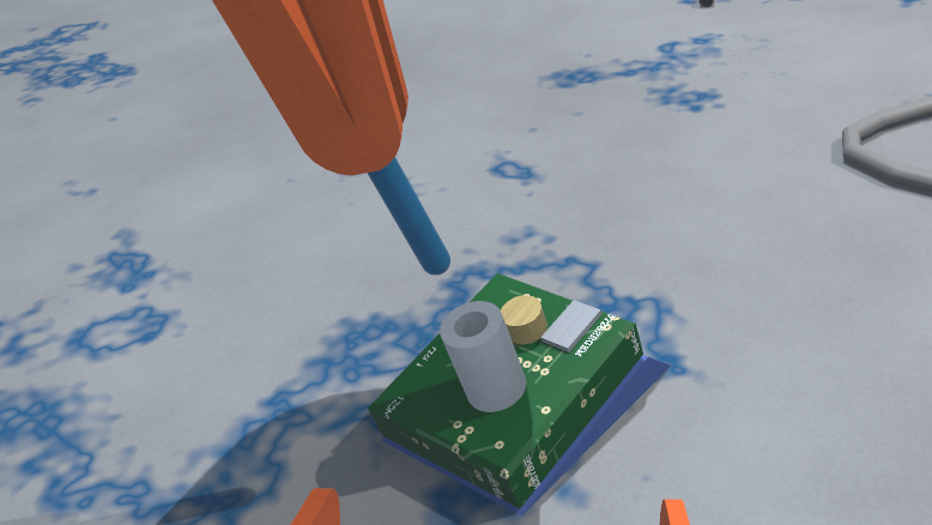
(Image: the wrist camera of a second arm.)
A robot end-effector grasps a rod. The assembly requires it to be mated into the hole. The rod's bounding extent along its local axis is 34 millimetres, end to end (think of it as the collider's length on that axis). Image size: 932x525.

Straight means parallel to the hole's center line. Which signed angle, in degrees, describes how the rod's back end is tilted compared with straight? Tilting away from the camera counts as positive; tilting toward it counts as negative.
+2°
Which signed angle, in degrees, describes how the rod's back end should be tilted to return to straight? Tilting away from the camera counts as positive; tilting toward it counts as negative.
-2°
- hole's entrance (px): (471, 324)
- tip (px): (441, 270)
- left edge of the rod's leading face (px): (435, 273)
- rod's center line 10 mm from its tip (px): (414, 223)
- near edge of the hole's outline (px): (475, 335)
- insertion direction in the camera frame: [0.23, 0.73, 0.64]
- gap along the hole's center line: 12.4 mm
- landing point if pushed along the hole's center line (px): (464, 326)
